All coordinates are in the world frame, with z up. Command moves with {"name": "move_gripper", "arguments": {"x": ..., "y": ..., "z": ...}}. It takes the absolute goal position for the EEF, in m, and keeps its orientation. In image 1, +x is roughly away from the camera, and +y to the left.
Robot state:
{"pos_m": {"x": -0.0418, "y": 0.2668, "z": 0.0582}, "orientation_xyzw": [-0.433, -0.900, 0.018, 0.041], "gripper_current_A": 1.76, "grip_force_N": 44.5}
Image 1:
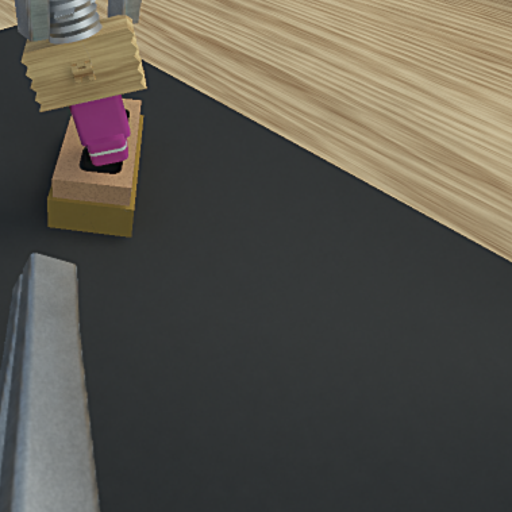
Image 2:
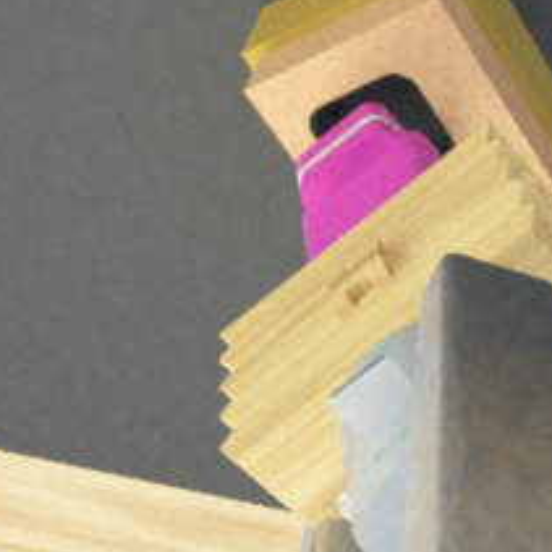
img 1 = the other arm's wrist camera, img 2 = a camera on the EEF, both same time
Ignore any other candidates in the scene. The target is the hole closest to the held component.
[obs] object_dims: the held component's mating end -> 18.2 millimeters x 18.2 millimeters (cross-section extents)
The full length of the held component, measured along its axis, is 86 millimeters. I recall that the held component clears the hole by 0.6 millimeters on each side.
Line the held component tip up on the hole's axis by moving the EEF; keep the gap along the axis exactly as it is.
{"name": "move_gripper", "arguments": {"x": -0.0431, "y": 0.2707, "z": 0.0582}}
